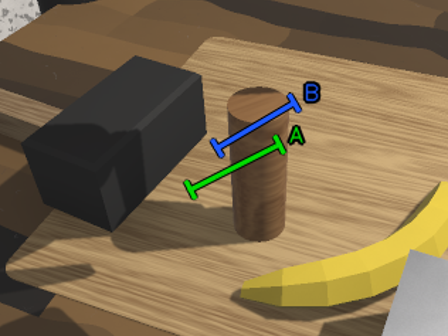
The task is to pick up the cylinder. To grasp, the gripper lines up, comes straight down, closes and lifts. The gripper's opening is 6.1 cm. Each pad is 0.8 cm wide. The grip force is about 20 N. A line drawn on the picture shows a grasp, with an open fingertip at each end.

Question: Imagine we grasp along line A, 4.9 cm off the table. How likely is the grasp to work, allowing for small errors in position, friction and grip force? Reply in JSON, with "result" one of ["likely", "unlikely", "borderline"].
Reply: {"result": "likely"}
